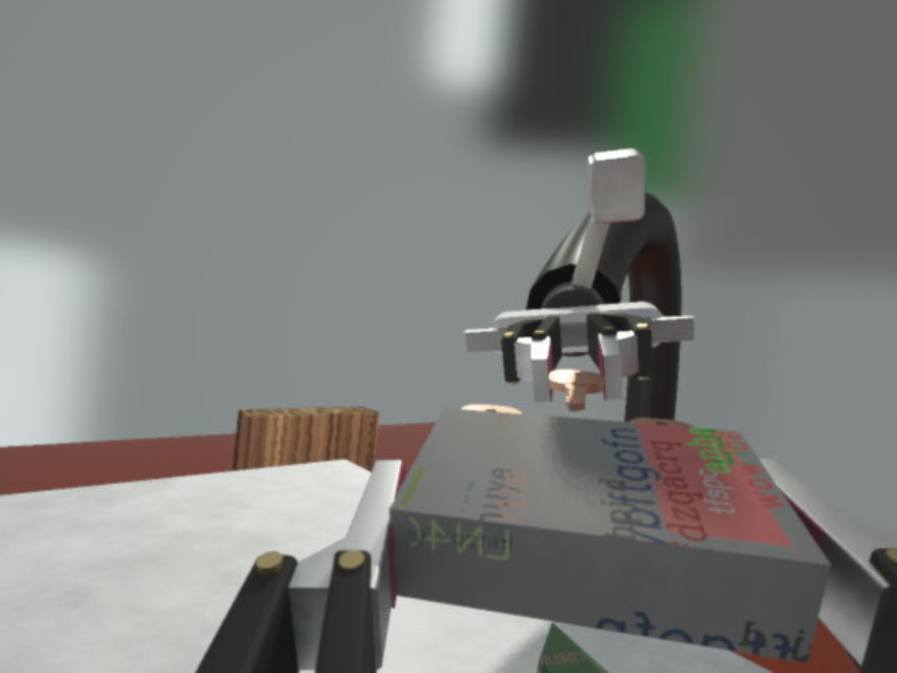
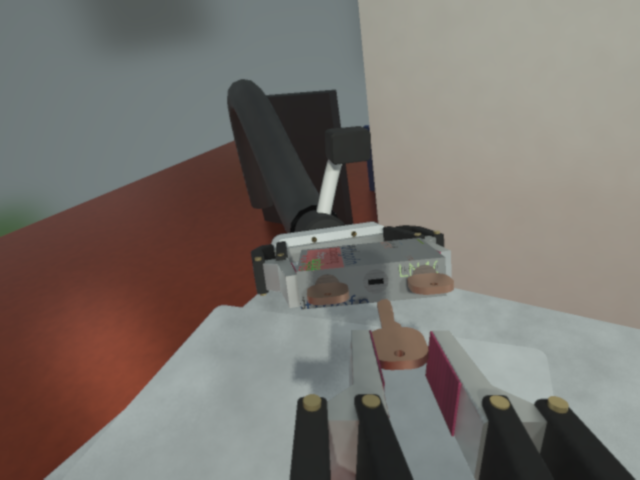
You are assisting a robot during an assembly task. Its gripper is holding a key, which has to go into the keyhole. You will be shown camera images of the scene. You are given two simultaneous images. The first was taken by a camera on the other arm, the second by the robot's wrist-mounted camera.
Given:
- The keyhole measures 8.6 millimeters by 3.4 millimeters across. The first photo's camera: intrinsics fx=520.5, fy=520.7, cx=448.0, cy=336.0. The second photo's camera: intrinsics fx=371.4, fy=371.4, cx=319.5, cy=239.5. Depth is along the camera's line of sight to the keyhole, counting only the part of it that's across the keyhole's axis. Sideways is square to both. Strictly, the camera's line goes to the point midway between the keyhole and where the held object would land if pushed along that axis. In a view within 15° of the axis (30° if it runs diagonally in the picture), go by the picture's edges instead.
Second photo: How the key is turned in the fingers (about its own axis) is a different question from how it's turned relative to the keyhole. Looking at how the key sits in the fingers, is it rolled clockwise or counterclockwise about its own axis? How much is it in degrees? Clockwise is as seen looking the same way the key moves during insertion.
6° counterclockwise

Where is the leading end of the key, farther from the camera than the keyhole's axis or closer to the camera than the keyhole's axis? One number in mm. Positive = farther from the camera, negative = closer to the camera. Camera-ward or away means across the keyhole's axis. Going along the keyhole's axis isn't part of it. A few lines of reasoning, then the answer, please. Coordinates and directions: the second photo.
The second photo: leading end at (384, 301), keyhole at (375, 281)
The first photo: leading end at (573, 407), keyhole at (573, 449)
Let g be the gap along the axis, d the offset away from the second photo's camera, and s the offset to the right in the second photo
s ≈ 0.0 mm
In the second photo it looks 10.3 mm out along the axis: 0.34 g + 0.94 d = 10.3
In the first photo it looks 14.0 mm out along the axis: 0.47 g - 0.81 d + 0.34 s = 14.0
Solving: g = 30.0 mm, d = 0.1 mm
So: 0.1

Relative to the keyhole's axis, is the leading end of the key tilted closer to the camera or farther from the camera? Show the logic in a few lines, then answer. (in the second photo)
If it were straight, the key would be seen about 23° from end-on
It's seen about 29° from end-on
Its rear end leans 29 - 23 = 6° farther from the camera, so its leading end points closer to the camera
So: Closer

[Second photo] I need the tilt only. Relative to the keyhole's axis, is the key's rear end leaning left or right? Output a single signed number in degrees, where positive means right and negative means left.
-5
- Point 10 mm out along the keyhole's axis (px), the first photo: (573, 433)
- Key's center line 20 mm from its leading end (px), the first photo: (575, 391)
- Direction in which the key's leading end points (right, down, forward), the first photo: [-0.26, 0.17, -0.95]
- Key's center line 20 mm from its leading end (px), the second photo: (390, 324)
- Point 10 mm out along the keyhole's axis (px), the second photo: (378, 287)
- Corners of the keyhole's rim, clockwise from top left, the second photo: (367, 279), (383, 278), (383, 283), (368, 285)
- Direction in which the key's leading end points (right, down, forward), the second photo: [0.04, -0.32, 0.95]
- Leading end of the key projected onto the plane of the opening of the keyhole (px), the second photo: (375, 281)
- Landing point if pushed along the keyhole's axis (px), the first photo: (573, 449)

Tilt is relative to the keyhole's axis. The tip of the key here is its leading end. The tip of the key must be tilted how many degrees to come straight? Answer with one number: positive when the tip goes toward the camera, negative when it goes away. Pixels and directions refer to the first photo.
-7°

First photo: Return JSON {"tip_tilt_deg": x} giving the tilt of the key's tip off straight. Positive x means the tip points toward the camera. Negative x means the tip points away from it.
{"tip_tilt_deg": 7}
